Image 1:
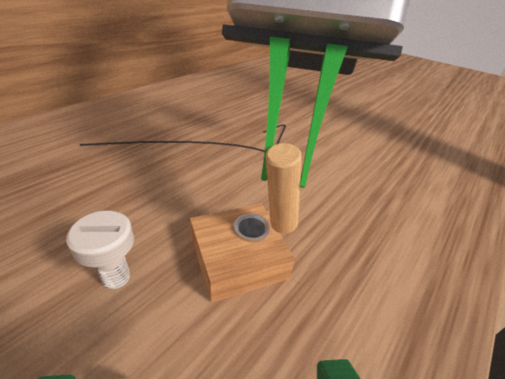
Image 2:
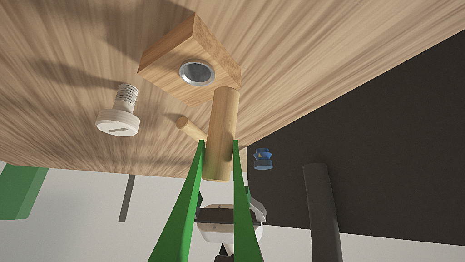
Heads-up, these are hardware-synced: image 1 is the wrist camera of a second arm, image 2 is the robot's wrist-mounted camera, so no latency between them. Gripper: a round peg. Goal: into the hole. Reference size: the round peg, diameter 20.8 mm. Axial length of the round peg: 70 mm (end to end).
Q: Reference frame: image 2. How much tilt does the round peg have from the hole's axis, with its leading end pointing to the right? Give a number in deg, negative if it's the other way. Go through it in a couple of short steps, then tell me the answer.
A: Leading end at (227, 91)
50 mm back along its center line: (218, 153)
If it were straight, that would be at (226, 150)
The difference has a component of 6.1 px to the left
At about 1.39 px/mm, that's 6.1 / 1.39 = 4.4 mm
Its tail end leans asin(4.4 / 50) = 5° that way, so its leading end points to the right
So: 5
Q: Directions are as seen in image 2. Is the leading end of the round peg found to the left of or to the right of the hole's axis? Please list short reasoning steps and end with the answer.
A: Leading end at (227, 91), hole at (197, 75)
Gap along the axis ≈ 13.5 mm
Pushed straight in, it lands at (227, 78)
Its miss has a component of 30.2 px to the right
Scale that way ≈ 1.21 px/mm
Offset = 30.2 / 1.21 = 25.0 mm
So: Right
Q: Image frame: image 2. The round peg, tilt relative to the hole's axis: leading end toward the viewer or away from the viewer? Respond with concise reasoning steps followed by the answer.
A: If it were straight, the round peg would be seen about 53° from end-on
It's seen about 65° from end-on
Its tail end leans 65 - 53 = 12° away from the viewer, so its leading end points toward the viewer
So: Toward
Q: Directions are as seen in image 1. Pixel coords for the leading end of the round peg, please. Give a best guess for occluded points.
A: (284, 222)
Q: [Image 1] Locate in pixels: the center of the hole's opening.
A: (252, 225)
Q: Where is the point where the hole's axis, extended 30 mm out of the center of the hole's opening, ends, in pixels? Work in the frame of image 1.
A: (254, 197)
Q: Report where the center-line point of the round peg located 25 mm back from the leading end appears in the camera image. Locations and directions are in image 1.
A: (284, 202)
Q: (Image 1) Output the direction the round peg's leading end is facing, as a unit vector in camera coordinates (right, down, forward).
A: [0.09, 0.66, 0.75]
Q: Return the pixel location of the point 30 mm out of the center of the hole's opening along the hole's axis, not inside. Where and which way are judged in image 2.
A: (194, 106)
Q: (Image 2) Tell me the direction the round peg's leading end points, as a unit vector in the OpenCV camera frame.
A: [0.12, -0.97, 0.22]
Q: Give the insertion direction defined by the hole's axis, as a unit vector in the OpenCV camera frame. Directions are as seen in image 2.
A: [0.00, -0.91, 0.41]
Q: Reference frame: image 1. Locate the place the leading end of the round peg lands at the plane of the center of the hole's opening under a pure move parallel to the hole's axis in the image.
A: (281, 235)
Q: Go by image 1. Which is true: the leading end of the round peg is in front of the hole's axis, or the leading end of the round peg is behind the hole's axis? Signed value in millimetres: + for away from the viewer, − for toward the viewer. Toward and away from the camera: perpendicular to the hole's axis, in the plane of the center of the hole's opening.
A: -5.2
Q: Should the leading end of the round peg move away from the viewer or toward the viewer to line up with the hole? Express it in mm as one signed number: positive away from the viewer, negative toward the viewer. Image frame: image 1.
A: 5.2
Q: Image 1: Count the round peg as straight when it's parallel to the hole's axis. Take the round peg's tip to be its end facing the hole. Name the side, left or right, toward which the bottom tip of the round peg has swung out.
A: right
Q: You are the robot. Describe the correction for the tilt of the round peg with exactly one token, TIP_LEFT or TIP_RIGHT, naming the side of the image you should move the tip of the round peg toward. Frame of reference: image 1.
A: TIP_LEFT
